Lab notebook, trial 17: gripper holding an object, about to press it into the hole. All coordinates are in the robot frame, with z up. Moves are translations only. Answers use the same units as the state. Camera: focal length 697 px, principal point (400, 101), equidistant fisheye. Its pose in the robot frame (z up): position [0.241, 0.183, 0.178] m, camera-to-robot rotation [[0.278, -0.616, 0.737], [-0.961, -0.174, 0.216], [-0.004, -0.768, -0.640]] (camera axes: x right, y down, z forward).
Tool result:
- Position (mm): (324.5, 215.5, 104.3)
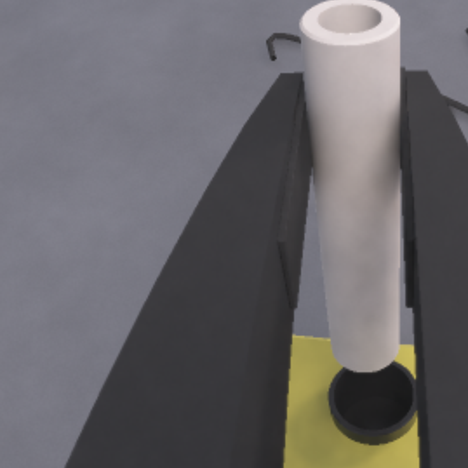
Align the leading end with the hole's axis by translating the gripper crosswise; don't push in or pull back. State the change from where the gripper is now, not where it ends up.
(-2.1, -1.8, 0.0)

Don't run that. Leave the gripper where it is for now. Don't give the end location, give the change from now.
(0.0, 0.0, 0.0)
